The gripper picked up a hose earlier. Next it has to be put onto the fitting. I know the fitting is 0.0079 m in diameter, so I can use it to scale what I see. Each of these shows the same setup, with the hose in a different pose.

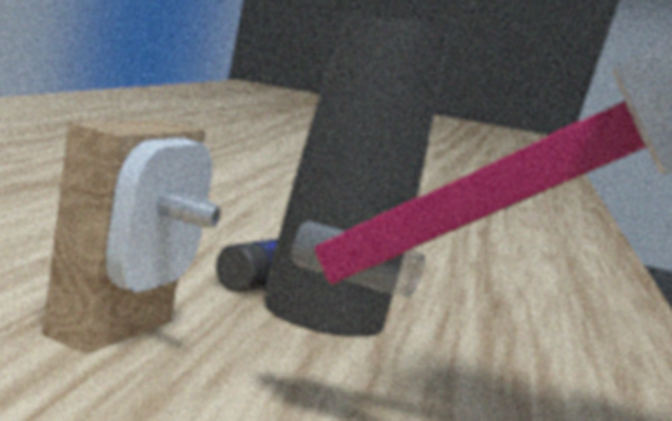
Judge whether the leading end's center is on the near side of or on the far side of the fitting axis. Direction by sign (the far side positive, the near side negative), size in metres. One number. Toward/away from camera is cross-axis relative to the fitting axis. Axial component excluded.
0.0000

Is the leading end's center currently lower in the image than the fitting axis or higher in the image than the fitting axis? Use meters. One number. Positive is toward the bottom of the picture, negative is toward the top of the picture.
0.0000
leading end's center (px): x=301, y=242
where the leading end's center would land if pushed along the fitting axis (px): x=215, y=217
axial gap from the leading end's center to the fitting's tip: 0.0256 m

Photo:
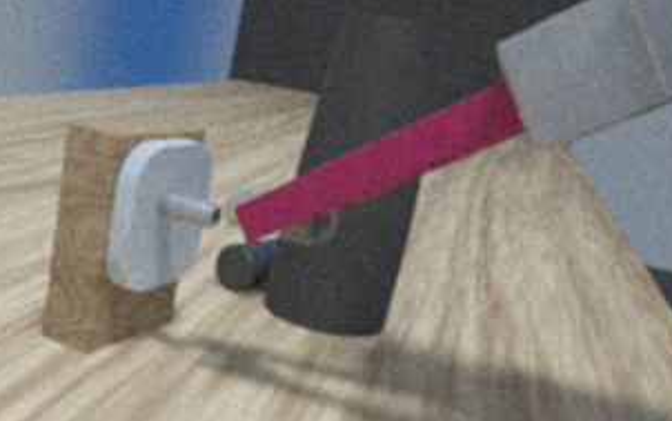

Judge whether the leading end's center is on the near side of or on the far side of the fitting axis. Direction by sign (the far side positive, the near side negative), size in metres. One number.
0.0075

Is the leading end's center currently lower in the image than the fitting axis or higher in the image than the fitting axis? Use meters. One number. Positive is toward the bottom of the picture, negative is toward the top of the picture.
-0.0043
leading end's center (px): x=238, y=207
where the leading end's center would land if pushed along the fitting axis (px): x=232, y=205
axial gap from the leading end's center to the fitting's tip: 0.0019 m

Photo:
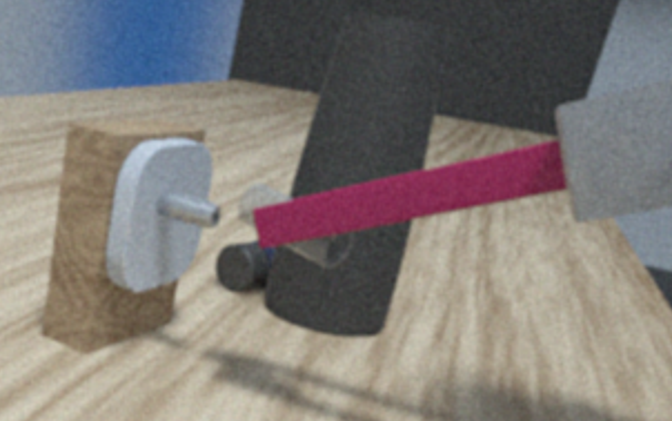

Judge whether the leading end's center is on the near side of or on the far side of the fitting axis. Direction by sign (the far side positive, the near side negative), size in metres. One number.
0.0011

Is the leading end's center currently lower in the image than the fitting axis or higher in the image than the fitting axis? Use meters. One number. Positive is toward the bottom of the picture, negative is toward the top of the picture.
-0.0064
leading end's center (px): x=251, y=202
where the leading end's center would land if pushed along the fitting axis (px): x=224, y=194
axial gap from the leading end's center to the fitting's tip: 0.0084 m

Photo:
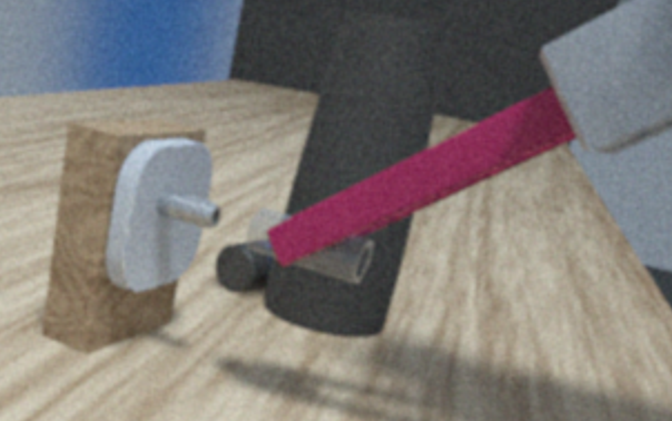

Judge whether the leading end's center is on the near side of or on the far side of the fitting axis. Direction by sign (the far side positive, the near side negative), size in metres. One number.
0.0001

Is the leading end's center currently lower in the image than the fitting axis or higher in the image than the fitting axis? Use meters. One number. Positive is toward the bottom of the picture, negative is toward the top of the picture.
-0.0002
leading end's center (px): x=255, y=228
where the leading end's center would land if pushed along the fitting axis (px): x=216, y=216
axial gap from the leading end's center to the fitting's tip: 0.0122 m

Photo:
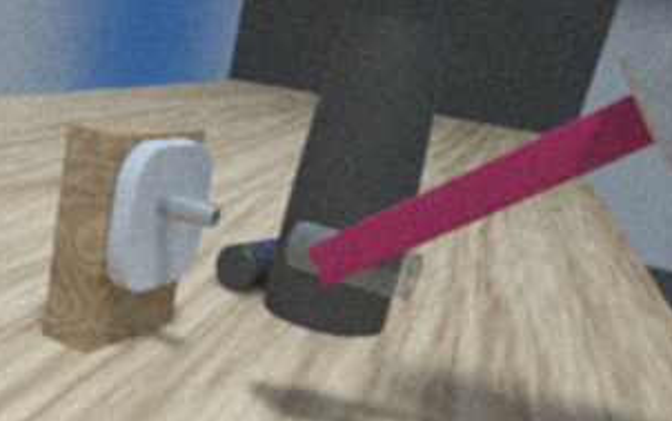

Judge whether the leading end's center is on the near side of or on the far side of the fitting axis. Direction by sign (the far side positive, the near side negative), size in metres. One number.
-0.0079
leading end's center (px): x=295, y=243
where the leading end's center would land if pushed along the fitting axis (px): x=202, y=215
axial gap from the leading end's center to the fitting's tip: 0.0272 m

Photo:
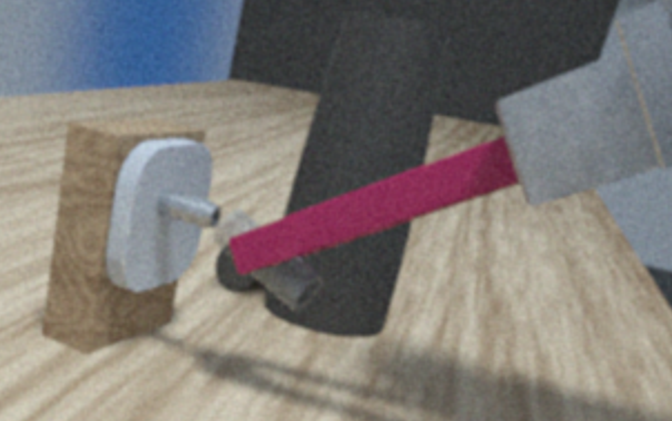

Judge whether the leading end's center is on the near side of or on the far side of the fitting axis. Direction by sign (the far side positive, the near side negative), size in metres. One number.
0.0018

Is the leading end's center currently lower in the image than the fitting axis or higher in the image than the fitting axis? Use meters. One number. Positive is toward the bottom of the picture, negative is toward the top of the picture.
0.0014
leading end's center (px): x=227, y=226
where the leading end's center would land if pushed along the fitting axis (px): x=217, y=223
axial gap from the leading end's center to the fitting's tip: 0.0033 m

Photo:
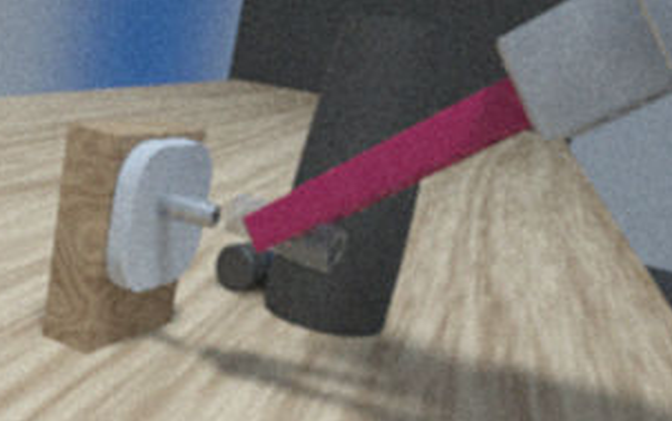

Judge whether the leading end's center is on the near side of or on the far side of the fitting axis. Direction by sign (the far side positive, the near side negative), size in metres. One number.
0.0020

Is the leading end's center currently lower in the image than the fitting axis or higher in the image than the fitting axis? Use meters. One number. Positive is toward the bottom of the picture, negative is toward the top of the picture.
-0.0026
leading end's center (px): x=235, y=212
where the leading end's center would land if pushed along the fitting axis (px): x=221, y=208
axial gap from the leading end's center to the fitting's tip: 0.0042 m
